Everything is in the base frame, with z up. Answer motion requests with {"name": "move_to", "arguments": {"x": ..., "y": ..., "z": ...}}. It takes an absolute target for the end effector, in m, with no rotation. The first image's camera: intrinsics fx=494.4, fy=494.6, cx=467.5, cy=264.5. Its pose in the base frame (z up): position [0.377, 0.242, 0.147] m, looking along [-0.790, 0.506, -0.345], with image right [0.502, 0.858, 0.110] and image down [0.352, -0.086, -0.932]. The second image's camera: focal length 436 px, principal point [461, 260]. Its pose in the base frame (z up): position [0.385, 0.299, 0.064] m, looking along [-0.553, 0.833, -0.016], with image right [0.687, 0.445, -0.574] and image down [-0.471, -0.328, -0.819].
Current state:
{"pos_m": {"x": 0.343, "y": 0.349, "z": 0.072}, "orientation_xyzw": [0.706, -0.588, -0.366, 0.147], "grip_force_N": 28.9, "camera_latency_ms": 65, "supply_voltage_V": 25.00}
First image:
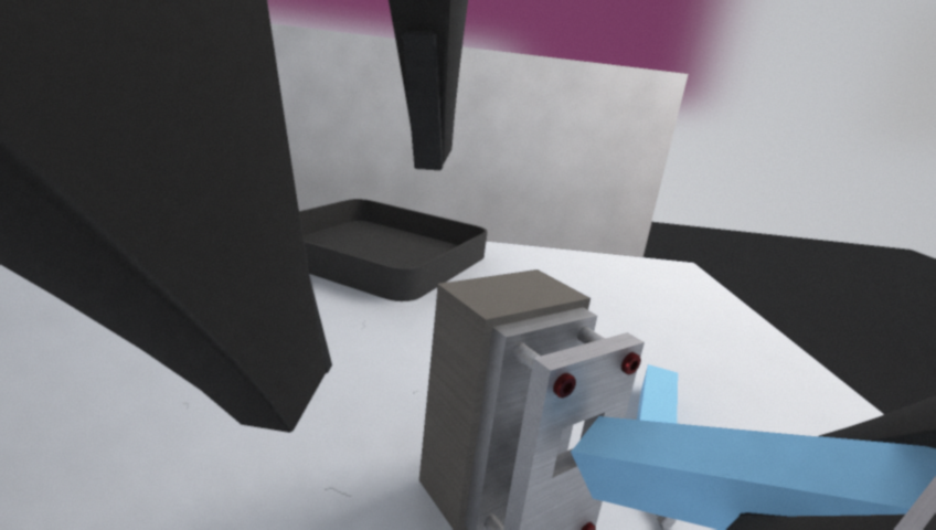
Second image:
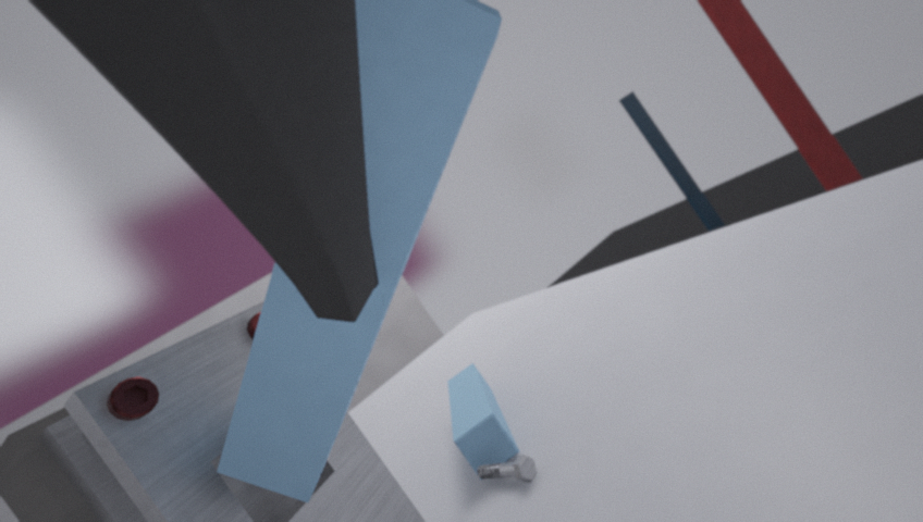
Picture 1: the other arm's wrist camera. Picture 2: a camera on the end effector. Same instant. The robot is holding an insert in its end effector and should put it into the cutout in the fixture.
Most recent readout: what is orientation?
[0.706, -0.588, -0.366, 0.147]

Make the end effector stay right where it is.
{"name": "move_to", "arguments": {"x": 0.343, "y": 0.349, "z": 0.072}}

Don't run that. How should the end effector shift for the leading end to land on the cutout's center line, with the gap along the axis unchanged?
{"name": "move_to", "arguments": {"x": 0.343, "y": 0.351, "z": 0.070}}
